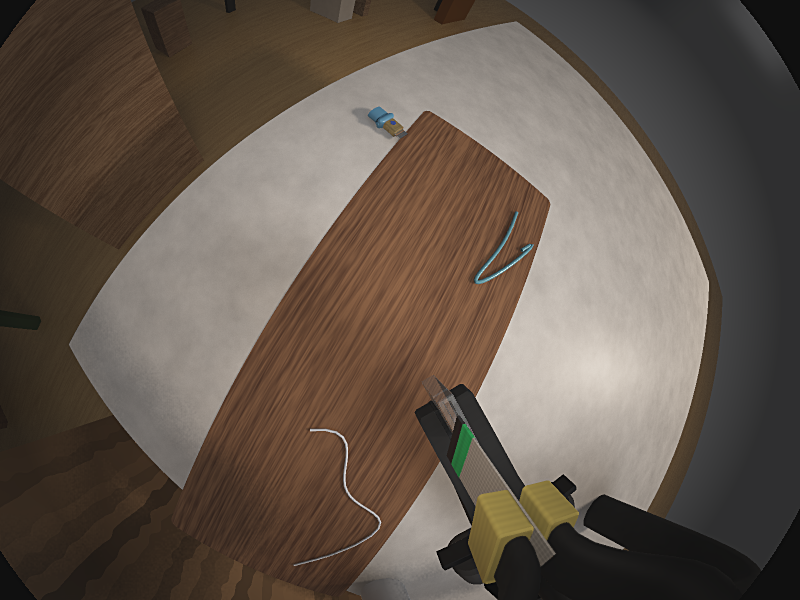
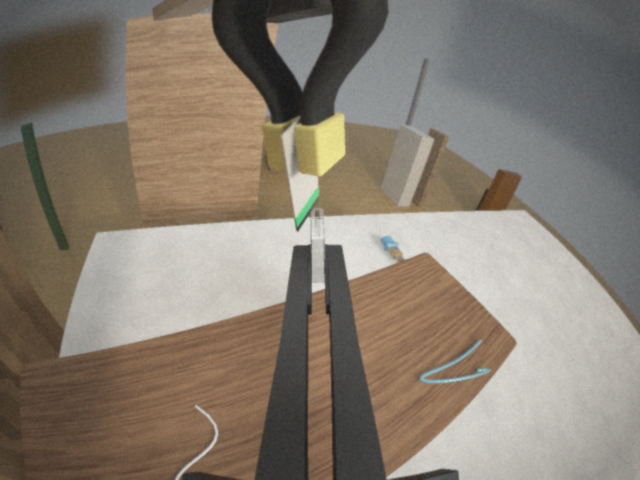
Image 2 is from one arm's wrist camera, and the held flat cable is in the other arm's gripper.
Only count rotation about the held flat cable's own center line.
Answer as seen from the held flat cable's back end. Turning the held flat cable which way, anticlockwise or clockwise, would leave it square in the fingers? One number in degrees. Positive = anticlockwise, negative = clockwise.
2

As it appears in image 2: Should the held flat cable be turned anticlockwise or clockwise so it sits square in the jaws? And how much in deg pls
Anticlockwise, 2°
